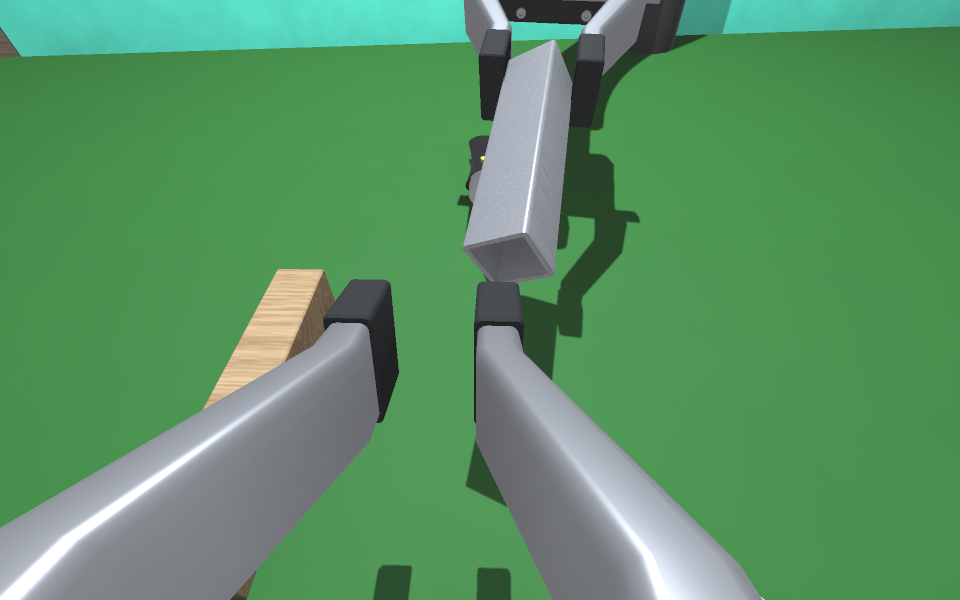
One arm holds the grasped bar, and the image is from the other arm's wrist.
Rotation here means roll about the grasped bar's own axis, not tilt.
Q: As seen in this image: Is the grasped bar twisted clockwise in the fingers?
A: no
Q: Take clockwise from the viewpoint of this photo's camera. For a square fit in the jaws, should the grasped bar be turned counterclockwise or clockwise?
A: clockwise
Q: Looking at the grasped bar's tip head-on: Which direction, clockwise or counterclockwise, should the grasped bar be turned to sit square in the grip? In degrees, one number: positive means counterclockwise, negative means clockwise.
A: -28
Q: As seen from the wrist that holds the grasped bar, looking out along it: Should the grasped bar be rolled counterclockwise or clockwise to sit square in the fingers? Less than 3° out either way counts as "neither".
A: counterclockwise
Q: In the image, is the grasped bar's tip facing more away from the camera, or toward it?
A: toward
